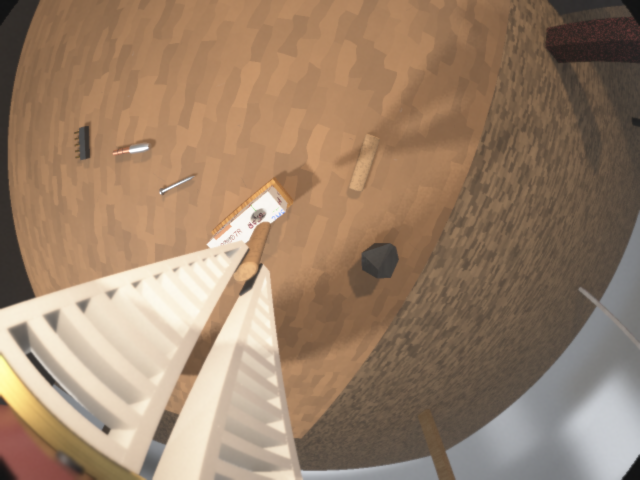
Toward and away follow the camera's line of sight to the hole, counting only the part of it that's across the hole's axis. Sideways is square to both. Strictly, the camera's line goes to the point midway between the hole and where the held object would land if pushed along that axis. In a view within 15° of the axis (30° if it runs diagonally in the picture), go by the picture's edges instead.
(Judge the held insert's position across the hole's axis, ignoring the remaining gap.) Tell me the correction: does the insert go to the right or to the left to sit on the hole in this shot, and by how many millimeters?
To the left, 6.4 millimeters
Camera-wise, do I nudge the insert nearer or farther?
farther
